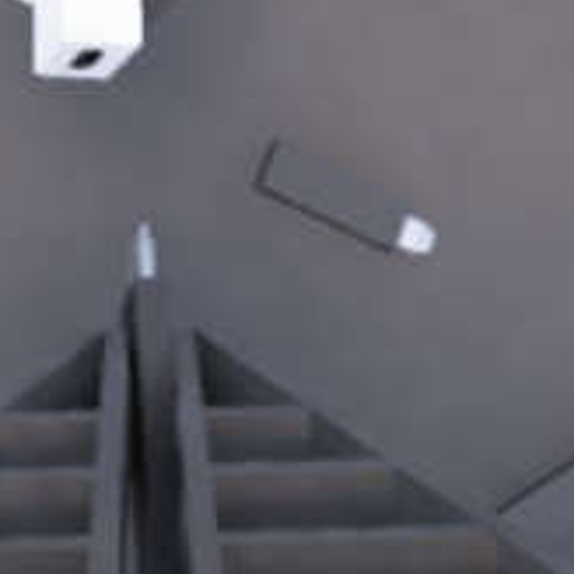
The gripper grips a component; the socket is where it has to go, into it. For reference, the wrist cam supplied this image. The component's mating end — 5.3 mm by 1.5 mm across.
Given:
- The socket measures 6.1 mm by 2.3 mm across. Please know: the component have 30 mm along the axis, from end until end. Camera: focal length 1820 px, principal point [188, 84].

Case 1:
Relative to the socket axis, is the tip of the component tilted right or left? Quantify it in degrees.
2° left
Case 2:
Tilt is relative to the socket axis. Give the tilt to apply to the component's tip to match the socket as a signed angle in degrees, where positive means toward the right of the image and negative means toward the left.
+2°
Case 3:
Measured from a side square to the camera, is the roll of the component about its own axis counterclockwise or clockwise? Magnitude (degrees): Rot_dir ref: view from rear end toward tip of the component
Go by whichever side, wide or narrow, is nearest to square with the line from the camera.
10° clockwise
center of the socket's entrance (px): [86, 59]
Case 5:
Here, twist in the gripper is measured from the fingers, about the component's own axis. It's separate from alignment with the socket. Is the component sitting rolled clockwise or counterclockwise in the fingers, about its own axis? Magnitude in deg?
10° clockwise
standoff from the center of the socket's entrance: 14 mm
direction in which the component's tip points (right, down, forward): [-0.07, -0.89, 0.46]
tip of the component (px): [139, 233]
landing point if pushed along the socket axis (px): [135, 74]
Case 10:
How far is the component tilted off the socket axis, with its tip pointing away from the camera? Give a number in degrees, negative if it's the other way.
+11
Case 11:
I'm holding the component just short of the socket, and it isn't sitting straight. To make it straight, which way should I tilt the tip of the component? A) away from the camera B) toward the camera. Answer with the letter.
B
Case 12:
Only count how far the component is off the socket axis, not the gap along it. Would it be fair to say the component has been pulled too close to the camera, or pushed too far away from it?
pushed
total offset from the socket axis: 6 mm
